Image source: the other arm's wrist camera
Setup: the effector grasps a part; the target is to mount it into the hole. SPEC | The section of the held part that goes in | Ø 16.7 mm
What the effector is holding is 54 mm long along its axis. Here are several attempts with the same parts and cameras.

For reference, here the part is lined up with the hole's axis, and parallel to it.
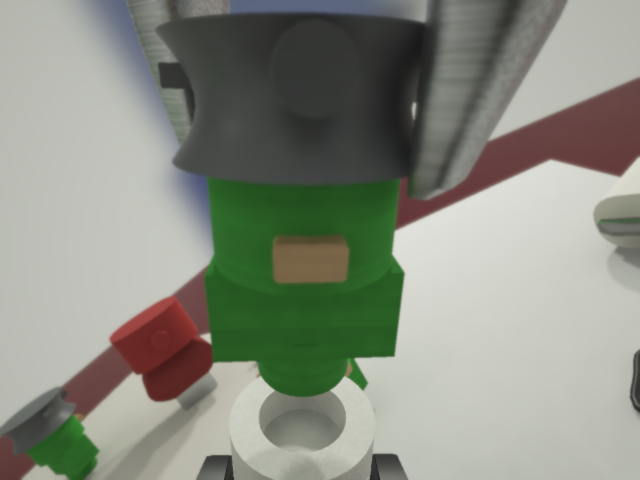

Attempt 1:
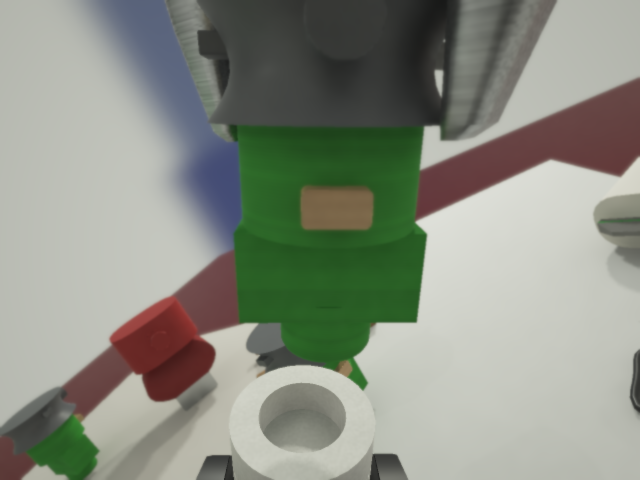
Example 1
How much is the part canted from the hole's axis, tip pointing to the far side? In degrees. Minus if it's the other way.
-3

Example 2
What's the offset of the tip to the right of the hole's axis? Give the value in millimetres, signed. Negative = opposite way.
4.0

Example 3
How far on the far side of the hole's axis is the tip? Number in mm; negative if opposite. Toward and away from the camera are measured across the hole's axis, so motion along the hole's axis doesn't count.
3.0
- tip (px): [324, 336]

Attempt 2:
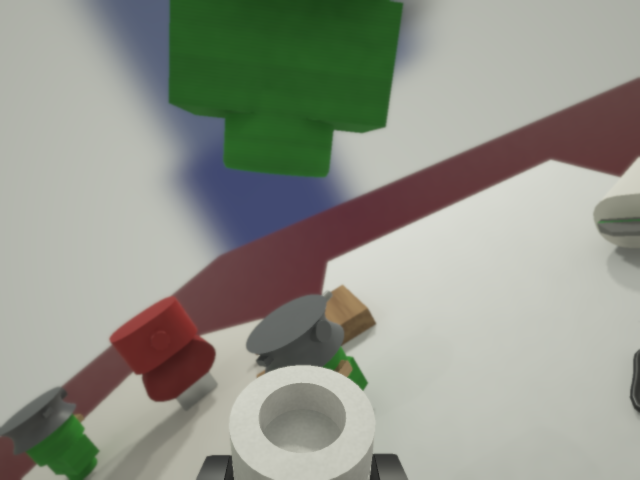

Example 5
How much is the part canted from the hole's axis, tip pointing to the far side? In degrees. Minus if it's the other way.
-9

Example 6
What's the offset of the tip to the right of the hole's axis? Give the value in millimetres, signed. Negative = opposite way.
-4.2

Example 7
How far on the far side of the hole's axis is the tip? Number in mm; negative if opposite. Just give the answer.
3.5
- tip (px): [276, 171]

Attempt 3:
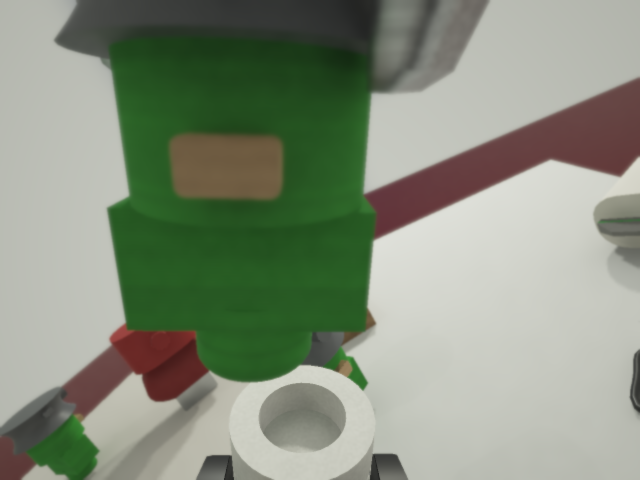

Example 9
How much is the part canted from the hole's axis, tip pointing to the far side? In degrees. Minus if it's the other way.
-2

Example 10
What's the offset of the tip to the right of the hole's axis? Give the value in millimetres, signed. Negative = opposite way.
-7.8

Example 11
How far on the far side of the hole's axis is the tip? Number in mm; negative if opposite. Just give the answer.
-9.6
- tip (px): [255, 346]

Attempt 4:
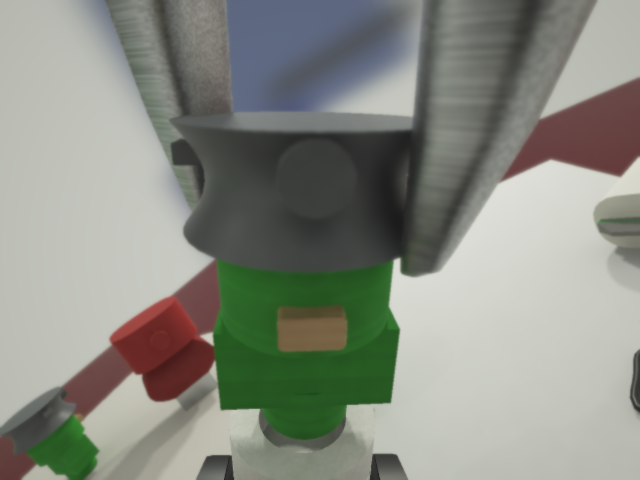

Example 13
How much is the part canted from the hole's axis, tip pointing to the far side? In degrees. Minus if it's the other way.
0

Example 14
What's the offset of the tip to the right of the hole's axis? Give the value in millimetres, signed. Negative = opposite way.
0.4

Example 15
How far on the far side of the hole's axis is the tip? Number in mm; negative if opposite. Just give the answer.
0.0
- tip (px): [304, 405]
